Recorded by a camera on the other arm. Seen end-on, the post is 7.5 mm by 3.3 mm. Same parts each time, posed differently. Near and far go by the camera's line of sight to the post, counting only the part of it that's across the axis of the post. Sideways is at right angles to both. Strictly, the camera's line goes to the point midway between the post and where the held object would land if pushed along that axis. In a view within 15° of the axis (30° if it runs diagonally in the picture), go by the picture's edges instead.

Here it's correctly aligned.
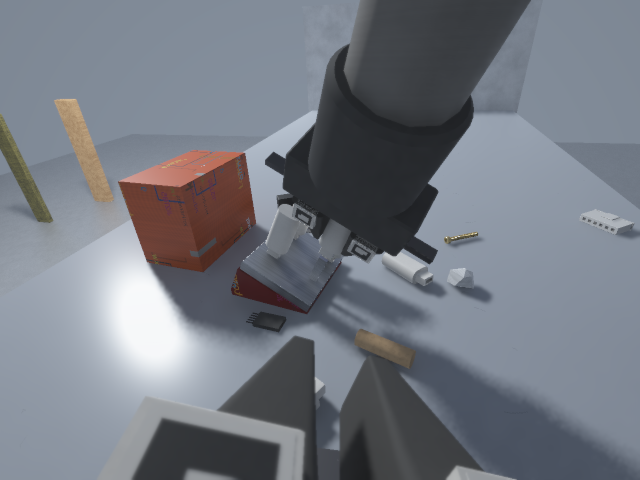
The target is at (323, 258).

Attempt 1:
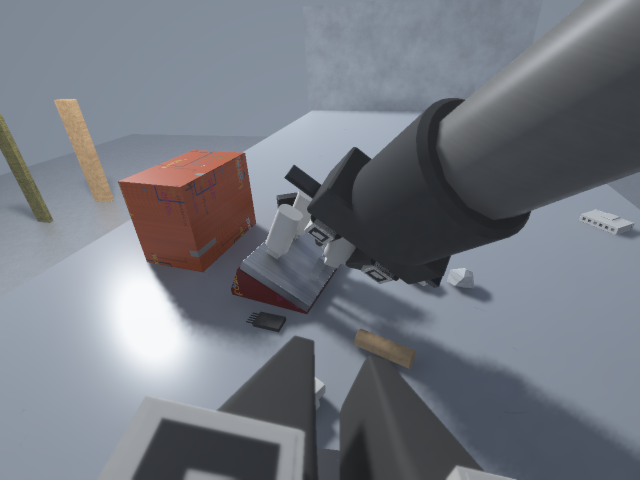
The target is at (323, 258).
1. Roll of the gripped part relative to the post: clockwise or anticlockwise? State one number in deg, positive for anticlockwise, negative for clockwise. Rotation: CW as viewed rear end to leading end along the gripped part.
+20

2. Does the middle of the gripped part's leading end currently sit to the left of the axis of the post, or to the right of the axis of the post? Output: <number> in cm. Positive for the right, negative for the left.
+0.7

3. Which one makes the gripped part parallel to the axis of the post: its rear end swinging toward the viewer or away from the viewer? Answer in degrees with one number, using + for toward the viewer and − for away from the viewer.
-2
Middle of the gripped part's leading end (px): (331, 263)
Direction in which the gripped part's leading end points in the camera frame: [-0.37, 0.69, 0.63]
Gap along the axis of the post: 0.0 cm

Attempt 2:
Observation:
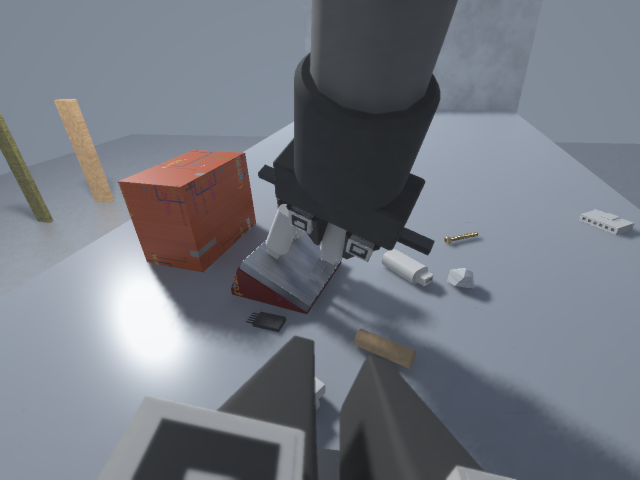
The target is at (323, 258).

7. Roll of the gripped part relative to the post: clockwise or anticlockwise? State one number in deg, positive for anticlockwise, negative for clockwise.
0

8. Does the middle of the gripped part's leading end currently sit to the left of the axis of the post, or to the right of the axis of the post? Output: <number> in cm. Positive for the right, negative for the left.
+0.4

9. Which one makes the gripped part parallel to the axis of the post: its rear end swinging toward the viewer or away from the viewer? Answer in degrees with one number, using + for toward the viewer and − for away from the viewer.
+2
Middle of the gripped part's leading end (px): (328, 259)
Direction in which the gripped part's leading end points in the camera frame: [-0.26, 0.78, 0.57]
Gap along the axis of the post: 0.1 cm

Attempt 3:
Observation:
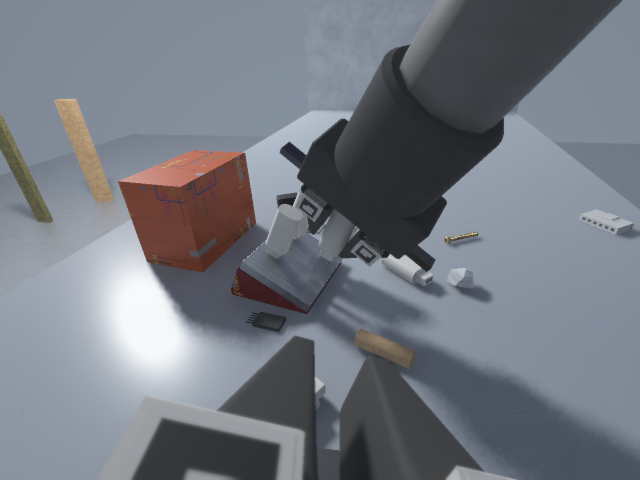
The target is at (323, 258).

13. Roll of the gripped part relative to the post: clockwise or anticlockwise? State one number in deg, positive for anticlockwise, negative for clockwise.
0

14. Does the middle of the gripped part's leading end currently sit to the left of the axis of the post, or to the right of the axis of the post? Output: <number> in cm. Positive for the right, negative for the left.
+0.1

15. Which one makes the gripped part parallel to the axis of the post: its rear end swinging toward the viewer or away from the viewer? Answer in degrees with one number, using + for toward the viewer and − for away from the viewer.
0
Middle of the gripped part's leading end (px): (326, 256)
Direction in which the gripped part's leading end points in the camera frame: [-0.32, 0.74, 0.60]
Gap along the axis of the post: 0.3 cm

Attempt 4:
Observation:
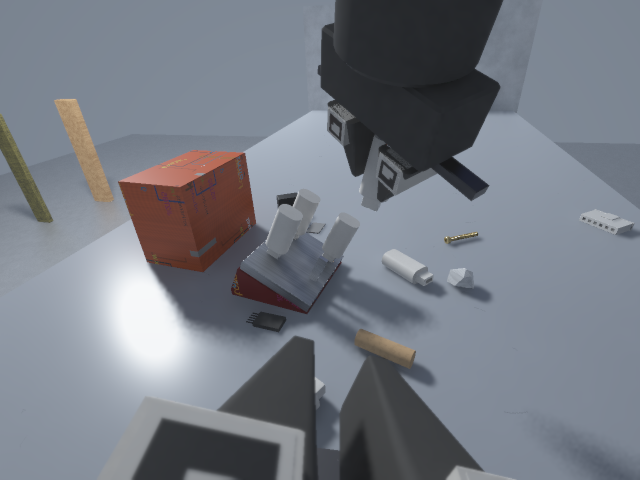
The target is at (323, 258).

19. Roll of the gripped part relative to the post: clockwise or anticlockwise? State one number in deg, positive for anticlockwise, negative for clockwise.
-1

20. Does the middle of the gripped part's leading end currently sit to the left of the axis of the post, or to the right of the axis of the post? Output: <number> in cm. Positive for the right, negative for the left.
+1.1
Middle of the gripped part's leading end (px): (370, 206)
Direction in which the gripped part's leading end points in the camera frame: [-0.17, 0.77, 0.62]
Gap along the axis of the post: 6.6 cm

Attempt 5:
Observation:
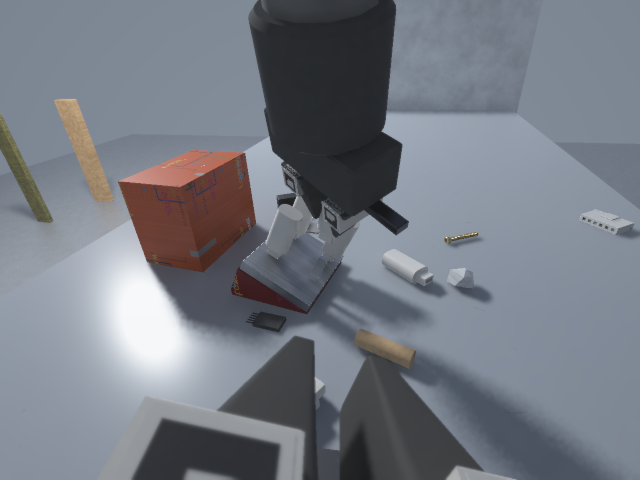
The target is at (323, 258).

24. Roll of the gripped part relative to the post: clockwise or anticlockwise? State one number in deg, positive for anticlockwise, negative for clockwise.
-2

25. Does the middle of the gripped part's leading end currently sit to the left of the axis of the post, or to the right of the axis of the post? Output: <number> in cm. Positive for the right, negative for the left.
-0.6

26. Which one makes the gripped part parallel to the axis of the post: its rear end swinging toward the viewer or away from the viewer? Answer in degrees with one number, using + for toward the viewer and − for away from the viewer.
+3
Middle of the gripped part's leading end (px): (326, 239)
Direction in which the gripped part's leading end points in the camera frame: [-0.27, 0.78, 0.56]
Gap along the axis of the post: 1.8 cm

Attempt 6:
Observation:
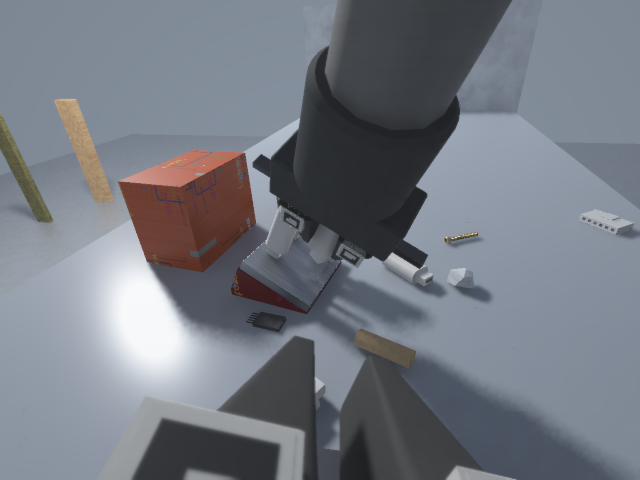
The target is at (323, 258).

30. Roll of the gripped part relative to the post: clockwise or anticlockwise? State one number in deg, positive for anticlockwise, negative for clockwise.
-26

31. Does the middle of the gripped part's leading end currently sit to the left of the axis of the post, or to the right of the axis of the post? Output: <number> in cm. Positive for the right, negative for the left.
-0.5

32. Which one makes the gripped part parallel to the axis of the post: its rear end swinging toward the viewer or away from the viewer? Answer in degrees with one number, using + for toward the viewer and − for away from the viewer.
+3
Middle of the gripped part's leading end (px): (316, 258)
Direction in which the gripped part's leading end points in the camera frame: [-0.38, 0.73, 0.57]
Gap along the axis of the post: 0.3 cm

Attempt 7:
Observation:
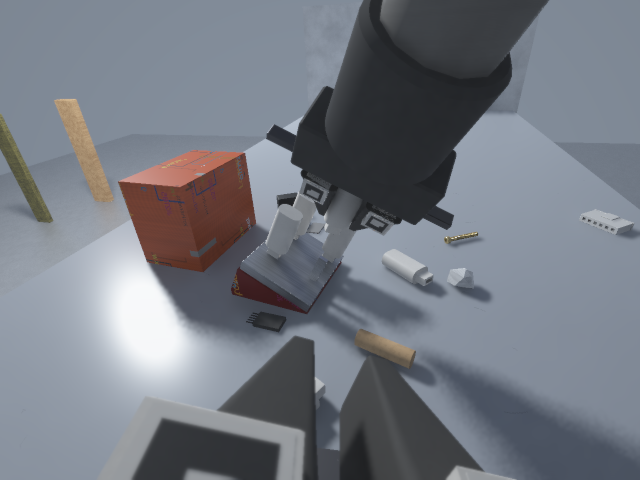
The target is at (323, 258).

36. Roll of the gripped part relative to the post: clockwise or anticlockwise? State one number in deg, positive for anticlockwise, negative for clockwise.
+28

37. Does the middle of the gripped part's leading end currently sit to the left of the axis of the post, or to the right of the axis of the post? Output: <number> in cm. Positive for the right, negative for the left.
-0.5

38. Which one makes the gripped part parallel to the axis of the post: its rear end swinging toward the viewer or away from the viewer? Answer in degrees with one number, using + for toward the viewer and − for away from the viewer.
0
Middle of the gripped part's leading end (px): (331, 230)
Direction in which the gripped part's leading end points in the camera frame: [-0.37, 0.71, 0.60]
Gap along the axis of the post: 2.6 cm
